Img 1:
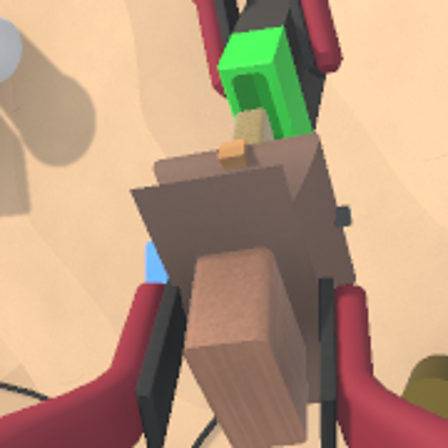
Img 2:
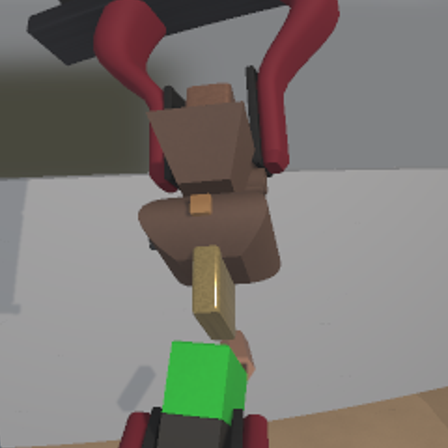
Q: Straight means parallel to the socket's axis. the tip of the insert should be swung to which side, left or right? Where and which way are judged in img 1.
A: right
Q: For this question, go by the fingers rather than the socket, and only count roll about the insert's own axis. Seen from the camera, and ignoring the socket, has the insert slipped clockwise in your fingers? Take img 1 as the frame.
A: No
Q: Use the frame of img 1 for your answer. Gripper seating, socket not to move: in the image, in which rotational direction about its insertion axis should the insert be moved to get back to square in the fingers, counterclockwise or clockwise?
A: Clockwise
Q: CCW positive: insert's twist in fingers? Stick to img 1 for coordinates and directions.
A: +11°
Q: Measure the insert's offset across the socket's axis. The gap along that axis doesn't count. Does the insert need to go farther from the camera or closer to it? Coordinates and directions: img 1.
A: Closer to the camera, by 1.4 mm.
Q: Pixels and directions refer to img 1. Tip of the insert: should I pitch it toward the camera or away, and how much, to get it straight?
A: Toward, 3°
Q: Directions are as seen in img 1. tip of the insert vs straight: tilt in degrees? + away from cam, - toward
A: +3°
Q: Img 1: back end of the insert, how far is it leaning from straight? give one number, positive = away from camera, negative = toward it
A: -3°
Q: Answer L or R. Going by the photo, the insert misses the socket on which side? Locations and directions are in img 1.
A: R
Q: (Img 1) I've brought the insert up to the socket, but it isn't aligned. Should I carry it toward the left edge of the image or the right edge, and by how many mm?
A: The left edge, 1.7 mm
